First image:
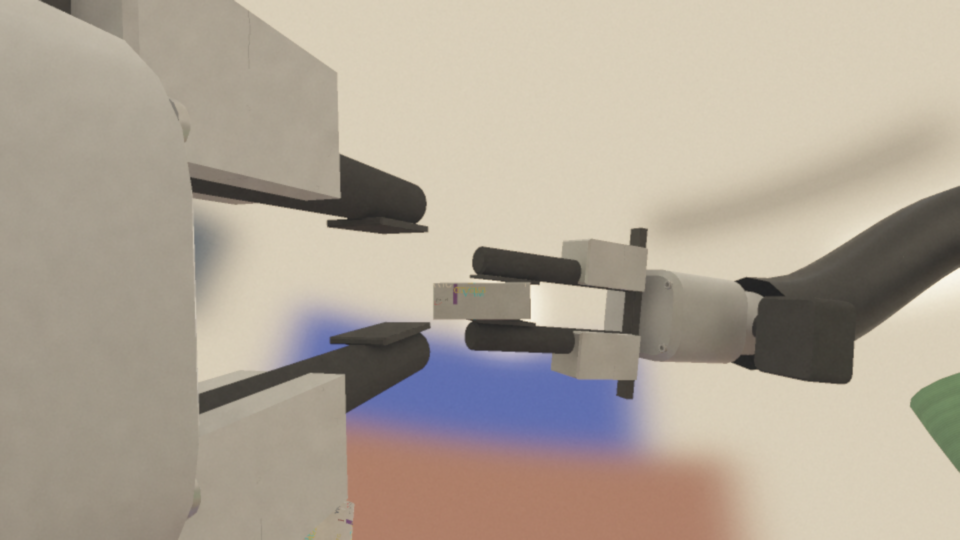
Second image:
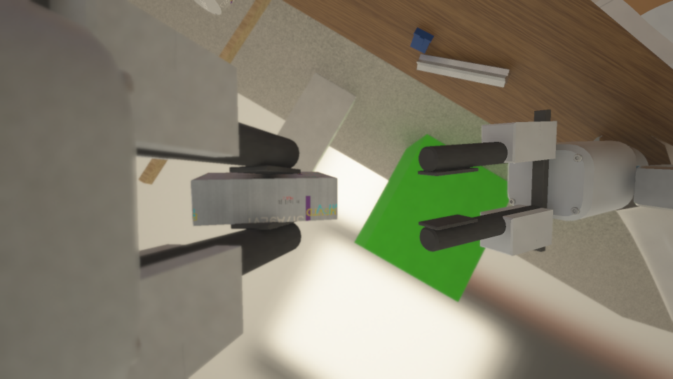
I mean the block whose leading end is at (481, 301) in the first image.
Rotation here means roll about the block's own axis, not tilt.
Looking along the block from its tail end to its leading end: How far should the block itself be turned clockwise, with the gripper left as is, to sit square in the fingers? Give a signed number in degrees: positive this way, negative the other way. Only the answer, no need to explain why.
-6
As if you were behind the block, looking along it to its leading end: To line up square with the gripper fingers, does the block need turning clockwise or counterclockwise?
Counterclockwise
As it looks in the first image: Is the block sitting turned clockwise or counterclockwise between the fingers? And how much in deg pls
6 deg counterclockwise
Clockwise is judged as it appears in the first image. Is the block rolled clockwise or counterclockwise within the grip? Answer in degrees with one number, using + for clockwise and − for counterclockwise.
-6
